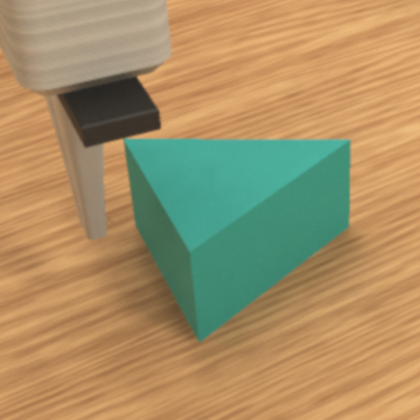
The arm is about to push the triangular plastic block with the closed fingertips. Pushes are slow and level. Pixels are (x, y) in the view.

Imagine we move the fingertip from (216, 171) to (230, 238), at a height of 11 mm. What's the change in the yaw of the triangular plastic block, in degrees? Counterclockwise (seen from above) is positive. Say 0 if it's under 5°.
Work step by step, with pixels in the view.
In the view, it goes mostly down.
The center of mass is at (225, 219). Projected to the push's height, it's at (227, 235).
The push's line passes through the center of mass.
Pushing down, through the center of mass, slides it with almost no turn.
Answer: 0
